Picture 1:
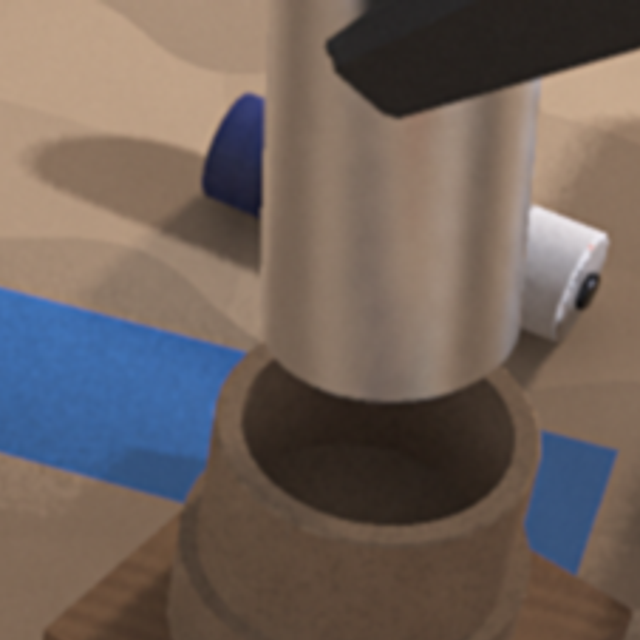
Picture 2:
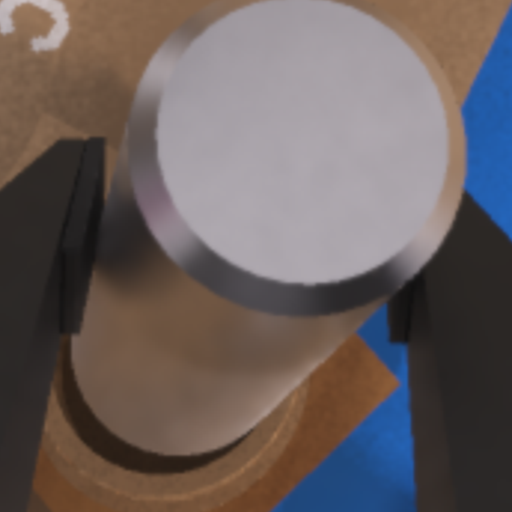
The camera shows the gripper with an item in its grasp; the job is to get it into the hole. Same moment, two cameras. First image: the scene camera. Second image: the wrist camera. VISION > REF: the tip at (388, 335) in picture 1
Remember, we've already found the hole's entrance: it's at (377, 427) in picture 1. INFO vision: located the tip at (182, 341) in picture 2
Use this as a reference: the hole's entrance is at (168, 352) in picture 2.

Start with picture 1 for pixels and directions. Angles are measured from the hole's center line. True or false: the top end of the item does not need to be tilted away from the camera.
True
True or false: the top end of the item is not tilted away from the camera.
False
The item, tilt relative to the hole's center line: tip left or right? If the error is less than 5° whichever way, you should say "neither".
Right
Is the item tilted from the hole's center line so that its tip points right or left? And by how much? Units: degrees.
Right, 6°
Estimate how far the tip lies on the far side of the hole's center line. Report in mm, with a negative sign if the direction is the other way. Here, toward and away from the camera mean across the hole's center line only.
2
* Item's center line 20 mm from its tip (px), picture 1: (397, 177)
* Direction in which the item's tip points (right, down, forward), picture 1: [0.11, 0.70, 0.70]
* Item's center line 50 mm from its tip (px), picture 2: (242, 240)
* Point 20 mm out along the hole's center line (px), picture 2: (165, 335)
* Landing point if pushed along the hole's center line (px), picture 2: (183, 351)
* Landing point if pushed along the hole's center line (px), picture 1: (372, 414)
